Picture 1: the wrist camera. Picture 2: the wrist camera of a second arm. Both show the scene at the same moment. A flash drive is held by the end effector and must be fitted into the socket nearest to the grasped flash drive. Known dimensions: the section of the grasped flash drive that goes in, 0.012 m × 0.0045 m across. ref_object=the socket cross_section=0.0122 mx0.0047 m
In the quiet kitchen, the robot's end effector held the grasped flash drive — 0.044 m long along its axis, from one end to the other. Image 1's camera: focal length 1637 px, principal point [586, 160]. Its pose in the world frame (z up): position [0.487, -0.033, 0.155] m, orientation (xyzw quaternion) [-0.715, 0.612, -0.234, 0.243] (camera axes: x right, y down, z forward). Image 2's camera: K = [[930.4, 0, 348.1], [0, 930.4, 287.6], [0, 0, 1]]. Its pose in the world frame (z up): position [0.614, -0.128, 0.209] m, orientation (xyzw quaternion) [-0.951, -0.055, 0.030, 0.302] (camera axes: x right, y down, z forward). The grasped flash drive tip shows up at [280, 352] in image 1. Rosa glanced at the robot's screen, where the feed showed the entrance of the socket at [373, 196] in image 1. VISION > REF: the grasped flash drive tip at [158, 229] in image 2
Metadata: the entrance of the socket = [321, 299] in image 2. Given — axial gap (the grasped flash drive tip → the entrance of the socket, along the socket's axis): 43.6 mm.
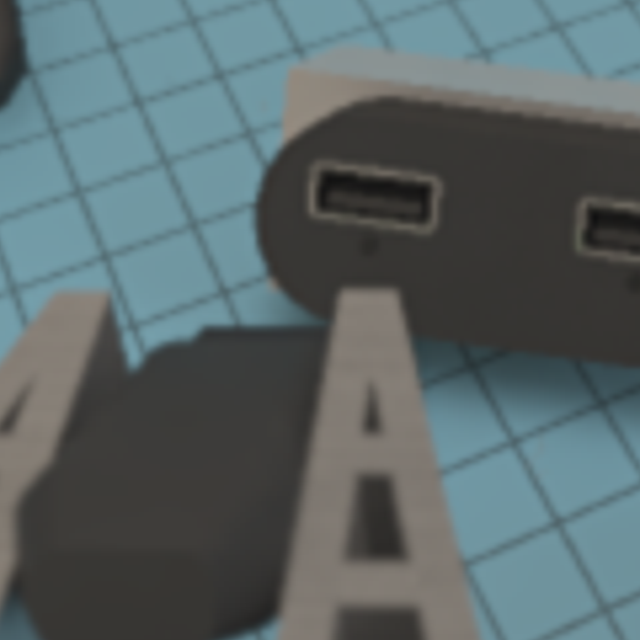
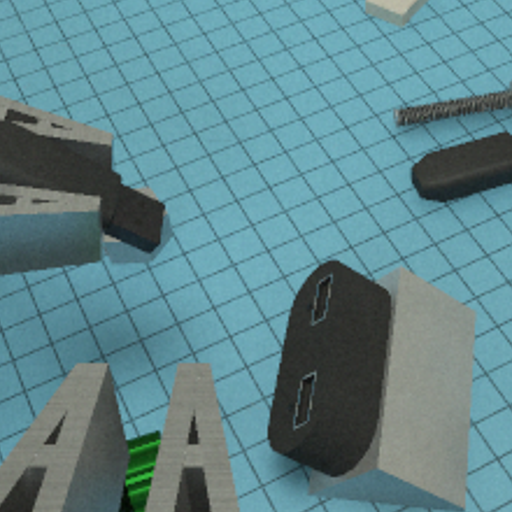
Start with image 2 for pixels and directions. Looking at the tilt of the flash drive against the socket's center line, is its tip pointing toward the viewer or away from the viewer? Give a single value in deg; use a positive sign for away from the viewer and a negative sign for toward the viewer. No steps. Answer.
3

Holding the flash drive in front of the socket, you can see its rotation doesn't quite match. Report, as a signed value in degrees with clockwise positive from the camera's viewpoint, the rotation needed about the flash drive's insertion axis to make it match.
+7 degrees

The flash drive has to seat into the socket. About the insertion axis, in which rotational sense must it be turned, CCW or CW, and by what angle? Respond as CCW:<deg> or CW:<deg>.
CW:7

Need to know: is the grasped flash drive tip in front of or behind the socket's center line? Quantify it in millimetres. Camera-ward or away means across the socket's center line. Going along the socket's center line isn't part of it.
1 mm behind
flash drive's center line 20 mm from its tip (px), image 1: [223, 442]
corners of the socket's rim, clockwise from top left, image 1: [317, 166], [434, 182], [430, 227], [313, 211]
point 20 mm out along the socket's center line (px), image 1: [327, 238]
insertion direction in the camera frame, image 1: [0.08, -0.17, 0.98]
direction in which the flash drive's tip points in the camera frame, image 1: [0.00, -0.17, 0.98]
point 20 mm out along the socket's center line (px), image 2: [254, 262]
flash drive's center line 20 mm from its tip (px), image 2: [75, 190]
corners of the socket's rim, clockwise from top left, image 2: [319, 283], [331, 275], [324, 316], [312, 323]
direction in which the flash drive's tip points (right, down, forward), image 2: [0.78, 0.37, 0.51]
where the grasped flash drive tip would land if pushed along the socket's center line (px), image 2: [312, 312]
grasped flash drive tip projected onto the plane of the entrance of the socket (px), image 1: [393, 232]
